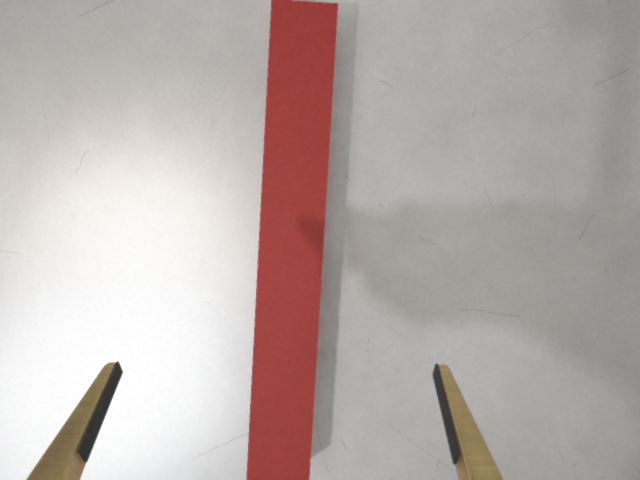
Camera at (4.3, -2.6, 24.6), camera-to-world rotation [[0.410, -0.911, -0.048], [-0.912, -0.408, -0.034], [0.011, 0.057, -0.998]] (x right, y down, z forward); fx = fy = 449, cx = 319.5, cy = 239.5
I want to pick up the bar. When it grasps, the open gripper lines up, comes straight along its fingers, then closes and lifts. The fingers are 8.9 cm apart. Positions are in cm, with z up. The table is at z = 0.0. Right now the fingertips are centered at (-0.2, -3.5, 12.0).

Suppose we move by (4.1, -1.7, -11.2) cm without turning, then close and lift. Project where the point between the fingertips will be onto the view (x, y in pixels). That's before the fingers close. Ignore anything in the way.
(356, 238)

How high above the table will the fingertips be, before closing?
0.8 cm

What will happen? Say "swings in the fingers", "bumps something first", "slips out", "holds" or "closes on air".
bumps something first

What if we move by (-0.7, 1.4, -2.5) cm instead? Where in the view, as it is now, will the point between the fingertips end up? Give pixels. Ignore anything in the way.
(238, 345)

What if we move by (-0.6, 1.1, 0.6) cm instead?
(230, 379)

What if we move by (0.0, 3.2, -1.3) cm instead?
(188, 312)

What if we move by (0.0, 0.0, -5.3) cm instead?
(289, 322)
